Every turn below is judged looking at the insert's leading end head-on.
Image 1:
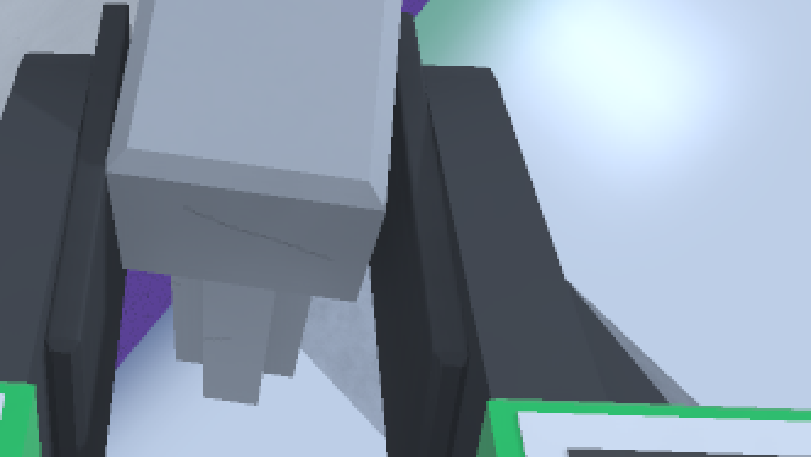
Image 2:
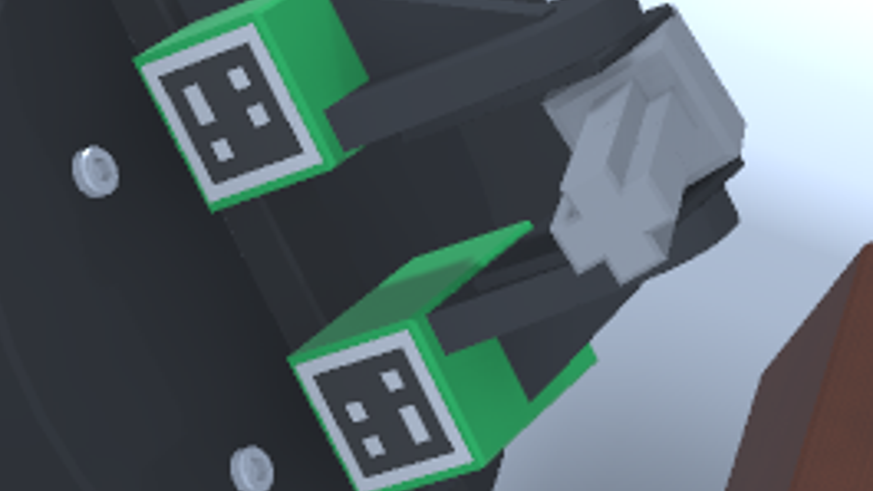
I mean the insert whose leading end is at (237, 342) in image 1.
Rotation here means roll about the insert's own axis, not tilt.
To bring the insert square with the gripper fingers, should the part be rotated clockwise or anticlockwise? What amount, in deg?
Clockwise, 6°
